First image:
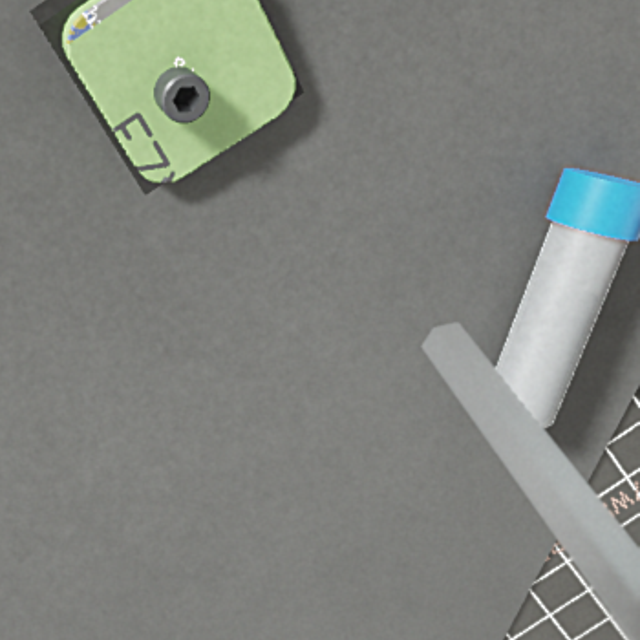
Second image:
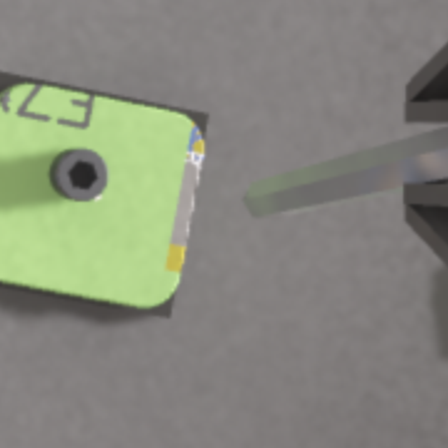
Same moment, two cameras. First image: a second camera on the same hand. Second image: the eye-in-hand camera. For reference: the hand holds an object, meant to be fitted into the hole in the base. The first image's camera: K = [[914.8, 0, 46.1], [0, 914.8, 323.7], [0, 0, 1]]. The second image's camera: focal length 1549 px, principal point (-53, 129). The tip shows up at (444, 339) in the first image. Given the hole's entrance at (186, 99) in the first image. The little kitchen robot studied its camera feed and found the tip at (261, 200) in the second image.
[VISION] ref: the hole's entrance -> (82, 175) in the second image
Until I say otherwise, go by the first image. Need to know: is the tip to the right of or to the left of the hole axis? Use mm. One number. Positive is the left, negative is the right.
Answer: 0.0

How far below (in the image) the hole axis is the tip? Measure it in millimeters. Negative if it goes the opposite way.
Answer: 0.0

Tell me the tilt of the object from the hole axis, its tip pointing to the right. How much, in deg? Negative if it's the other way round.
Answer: 3

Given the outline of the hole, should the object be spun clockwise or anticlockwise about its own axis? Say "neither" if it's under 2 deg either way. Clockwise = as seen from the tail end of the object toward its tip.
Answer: clockwise

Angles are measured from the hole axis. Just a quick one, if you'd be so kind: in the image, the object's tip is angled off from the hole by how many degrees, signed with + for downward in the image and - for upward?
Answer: -6°
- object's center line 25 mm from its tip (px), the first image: (605, 554)
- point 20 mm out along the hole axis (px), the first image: (222, 132)
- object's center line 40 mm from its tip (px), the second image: (412, 163)
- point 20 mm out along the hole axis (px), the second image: (113, 179)
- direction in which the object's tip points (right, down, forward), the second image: [-0.09, 0.12, 0.99]
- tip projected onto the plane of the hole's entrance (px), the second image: (82, 175)
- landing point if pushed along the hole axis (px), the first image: (186, 99)

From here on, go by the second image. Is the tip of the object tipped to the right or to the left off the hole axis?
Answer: right

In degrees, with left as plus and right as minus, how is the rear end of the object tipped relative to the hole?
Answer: +2°
